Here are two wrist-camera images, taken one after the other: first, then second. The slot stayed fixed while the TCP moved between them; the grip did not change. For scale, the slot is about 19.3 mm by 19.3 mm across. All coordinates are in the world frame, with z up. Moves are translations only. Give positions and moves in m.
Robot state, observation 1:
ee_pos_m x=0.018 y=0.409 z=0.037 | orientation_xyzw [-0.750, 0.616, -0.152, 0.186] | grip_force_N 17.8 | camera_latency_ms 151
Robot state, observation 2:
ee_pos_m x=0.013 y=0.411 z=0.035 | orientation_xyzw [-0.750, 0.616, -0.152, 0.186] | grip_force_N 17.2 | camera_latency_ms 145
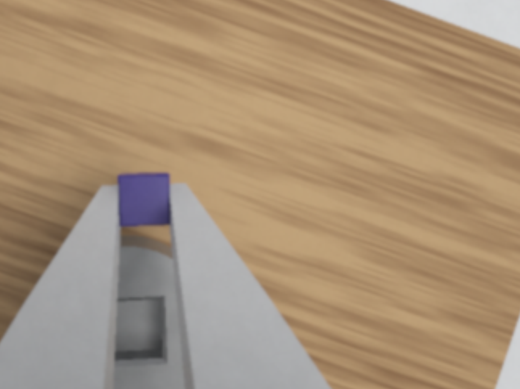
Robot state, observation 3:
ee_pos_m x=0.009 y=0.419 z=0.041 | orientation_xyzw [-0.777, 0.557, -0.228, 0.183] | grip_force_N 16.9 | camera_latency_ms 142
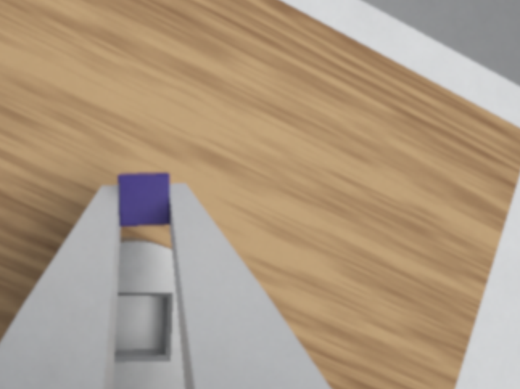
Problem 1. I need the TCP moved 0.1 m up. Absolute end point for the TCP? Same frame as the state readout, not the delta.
x=0.009 y=0.419 z=0.141

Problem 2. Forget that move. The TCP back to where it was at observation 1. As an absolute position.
x=0.018 y=0.409 z=0.037
